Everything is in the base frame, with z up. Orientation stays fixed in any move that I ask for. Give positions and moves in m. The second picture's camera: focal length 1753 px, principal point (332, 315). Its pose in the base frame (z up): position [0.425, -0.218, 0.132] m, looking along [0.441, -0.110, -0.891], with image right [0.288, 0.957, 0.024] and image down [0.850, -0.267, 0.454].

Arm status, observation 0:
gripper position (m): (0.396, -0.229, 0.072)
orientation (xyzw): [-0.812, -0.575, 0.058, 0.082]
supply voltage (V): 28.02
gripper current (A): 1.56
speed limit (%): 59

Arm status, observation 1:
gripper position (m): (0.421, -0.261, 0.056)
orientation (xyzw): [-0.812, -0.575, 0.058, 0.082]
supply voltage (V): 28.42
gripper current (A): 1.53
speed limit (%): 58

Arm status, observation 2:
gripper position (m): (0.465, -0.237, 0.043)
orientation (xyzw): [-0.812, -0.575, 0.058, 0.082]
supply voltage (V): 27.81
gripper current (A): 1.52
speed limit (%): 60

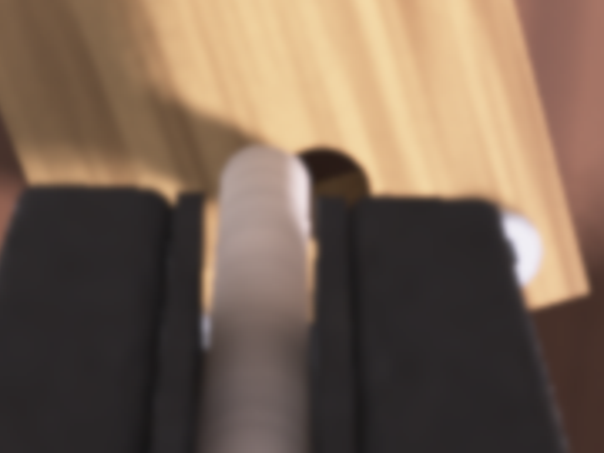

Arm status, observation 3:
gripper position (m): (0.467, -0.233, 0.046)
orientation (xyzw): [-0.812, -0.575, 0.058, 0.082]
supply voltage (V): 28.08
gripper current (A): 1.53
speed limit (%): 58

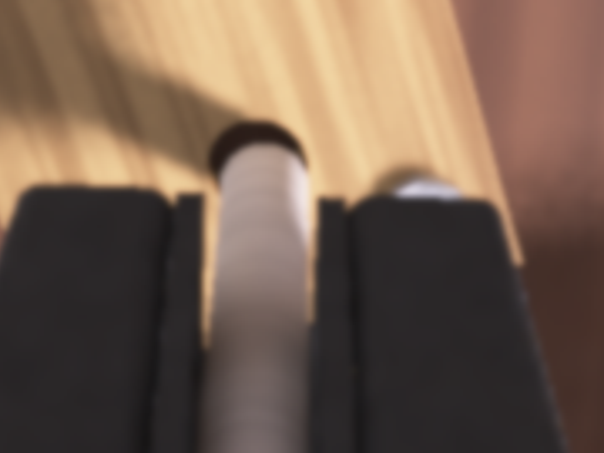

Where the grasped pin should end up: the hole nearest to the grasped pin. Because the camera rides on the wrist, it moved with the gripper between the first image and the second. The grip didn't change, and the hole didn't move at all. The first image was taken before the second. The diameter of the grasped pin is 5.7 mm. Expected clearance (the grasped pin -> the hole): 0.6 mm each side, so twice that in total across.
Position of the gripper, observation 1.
(0.421, -0.261, 0.056)
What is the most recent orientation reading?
[-0.812, -0.575, 0.058, 0.082]
